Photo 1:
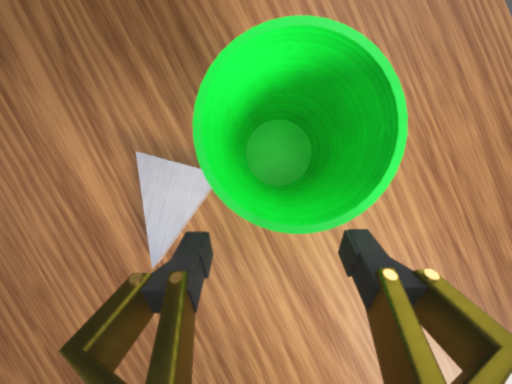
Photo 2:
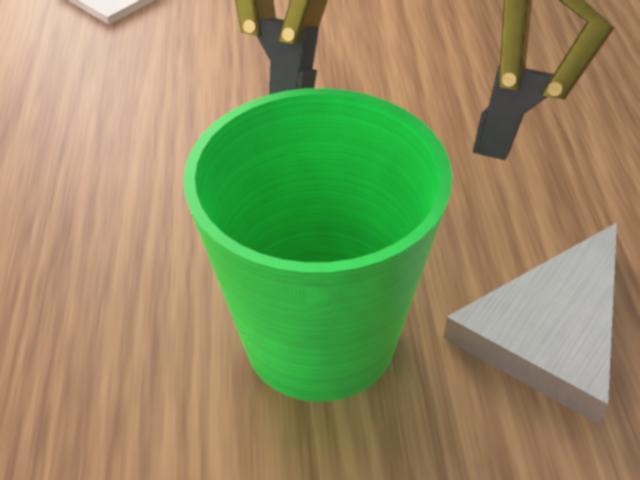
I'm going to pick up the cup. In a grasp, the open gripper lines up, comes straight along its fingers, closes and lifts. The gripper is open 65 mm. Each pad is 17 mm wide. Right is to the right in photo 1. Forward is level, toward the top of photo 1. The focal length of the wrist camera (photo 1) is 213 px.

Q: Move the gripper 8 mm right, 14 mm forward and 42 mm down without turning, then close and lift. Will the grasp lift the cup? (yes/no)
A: no

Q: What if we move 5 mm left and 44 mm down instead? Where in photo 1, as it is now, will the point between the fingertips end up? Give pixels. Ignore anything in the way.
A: (263, 223)

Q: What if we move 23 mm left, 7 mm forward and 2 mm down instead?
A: (231, 227)
